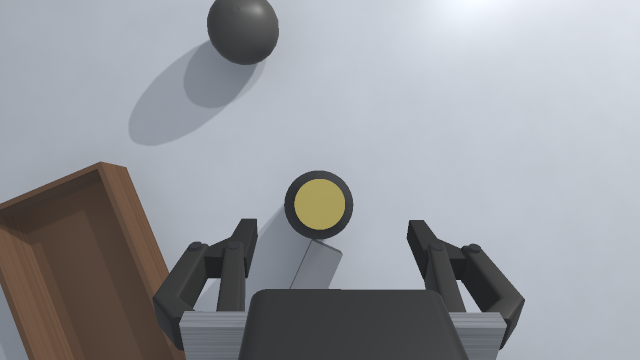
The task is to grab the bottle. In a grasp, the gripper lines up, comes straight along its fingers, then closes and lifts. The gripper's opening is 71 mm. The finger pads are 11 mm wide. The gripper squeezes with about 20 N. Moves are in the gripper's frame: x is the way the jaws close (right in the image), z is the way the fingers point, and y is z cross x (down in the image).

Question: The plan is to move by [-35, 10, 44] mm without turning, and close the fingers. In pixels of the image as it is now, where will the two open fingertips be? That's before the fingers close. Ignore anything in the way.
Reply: [209, 200] and [330, 202]

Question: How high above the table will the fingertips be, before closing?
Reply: 87 mm

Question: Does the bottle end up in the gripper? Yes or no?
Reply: No
